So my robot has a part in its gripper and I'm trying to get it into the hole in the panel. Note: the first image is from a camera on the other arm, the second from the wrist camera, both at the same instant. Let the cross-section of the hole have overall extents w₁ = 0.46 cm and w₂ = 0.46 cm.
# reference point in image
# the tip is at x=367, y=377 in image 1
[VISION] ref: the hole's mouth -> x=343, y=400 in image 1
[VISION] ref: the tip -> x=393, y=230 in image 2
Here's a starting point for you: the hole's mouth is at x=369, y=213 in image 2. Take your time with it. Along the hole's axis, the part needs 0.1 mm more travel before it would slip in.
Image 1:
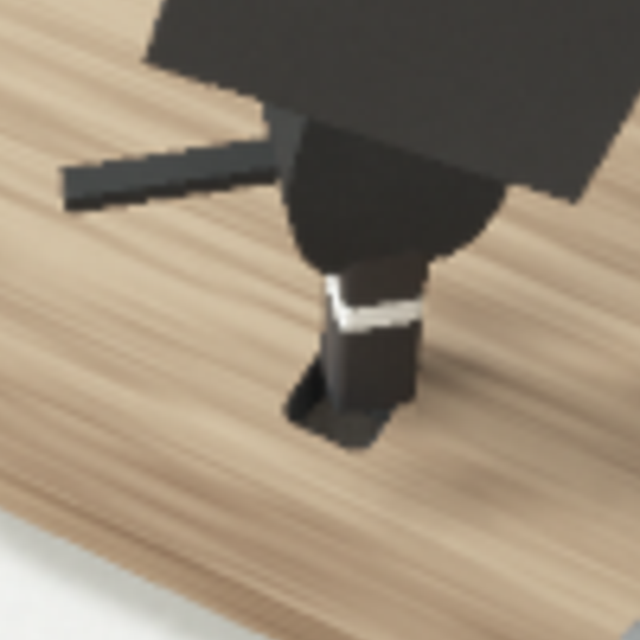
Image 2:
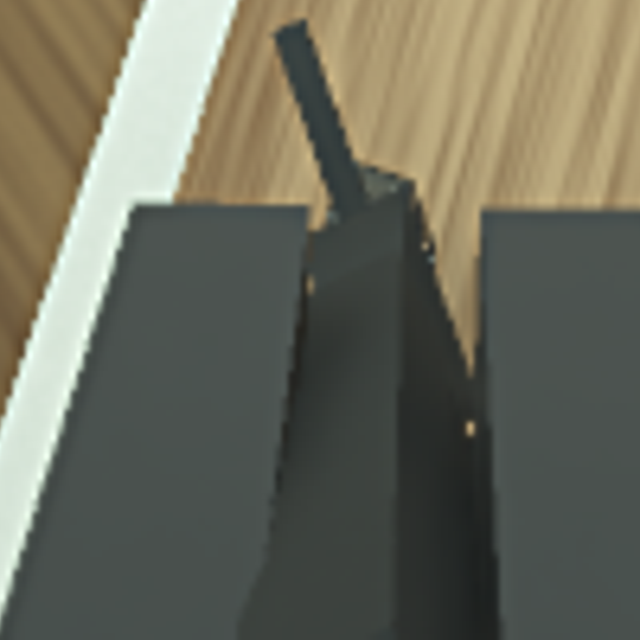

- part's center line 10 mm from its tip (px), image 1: x=376, y=261
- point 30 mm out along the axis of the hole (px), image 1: x=373, y=17
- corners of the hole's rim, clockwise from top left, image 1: x=324, y=349, x=405, y=385, x=363, y=453, x=281, y=415
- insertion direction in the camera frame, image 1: [0.05, 0.55, 0.83]
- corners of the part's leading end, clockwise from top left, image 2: x=349, y=210, x=413, y=180, x=437, y=250, x=374, y=280
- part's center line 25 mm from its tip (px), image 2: x=388, y=348
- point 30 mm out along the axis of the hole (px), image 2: x=356, y=357
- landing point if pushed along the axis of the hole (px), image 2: x=393, y=229
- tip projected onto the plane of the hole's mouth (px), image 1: x=366, y=379
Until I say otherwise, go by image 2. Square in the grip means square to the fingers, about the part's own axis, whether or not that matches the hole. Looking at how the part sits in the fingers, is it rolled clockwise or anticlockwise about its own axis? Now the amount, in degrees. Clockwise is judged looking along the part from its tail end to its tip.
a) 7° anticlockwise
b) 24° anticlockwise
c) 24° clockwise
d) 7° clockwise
b
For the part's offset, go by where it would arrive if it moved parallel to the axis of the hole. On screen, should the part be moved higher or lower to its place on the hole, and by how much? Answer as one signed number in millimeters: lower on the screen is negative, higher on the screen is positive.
+0.9 mm
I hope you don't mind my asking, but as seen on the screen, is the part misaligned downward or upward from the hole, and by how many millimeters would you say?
Downward, 0.9 mm
